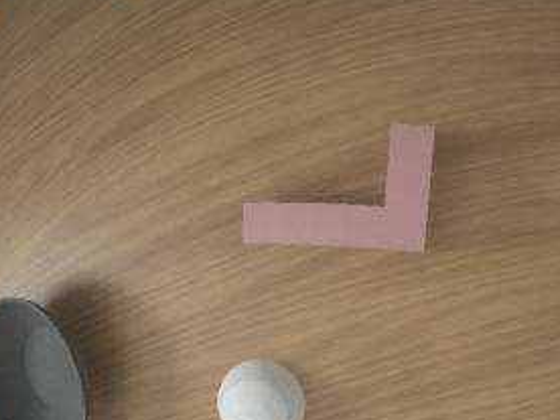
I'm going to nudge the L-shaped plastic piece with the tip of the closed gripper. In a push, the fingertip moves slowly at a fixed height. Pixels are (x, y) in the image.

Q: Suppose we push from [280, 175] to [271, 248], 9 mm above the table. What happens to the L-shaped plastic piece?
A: It slides, and turns counterclockwise by about 30° (seen from above).
